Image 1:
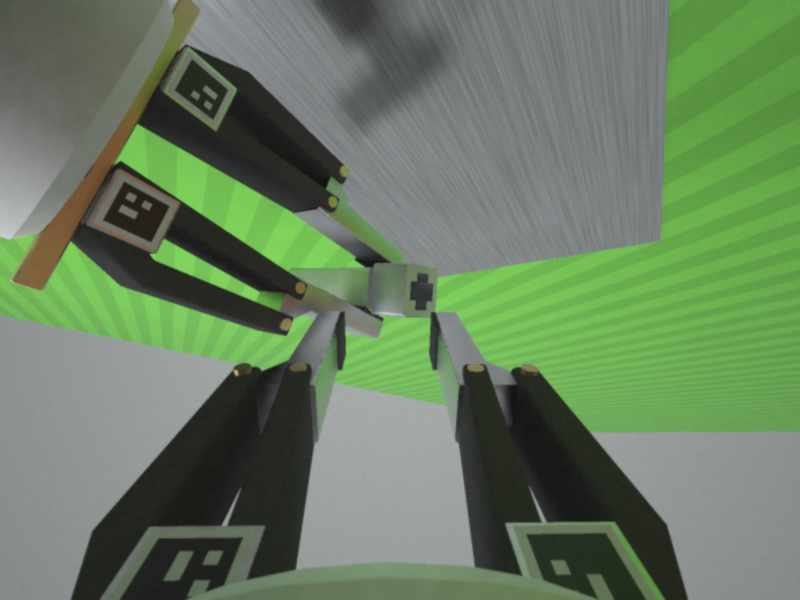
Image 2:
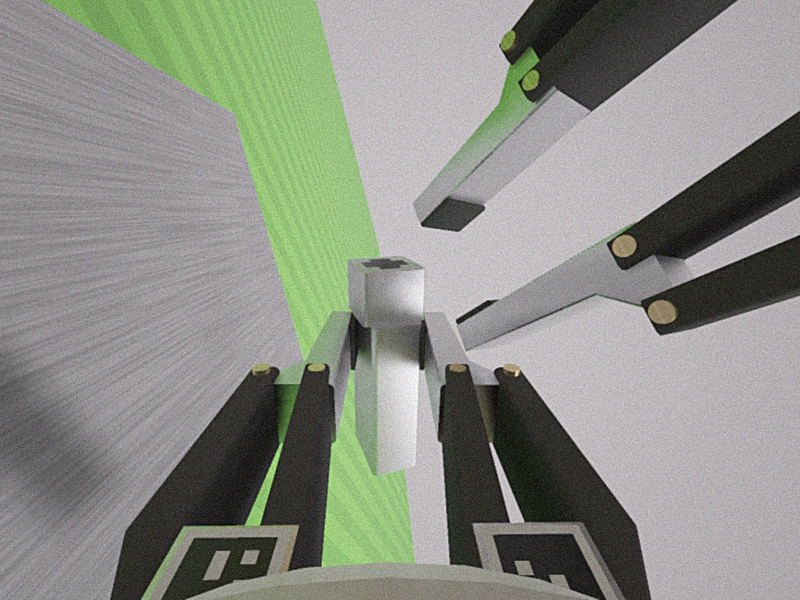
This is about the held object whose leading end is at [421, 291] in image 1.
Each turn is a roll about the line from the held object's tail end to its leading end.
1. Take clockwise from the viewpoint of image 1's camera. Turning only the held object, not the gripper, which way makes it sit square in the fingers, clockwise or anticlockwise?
clockwise
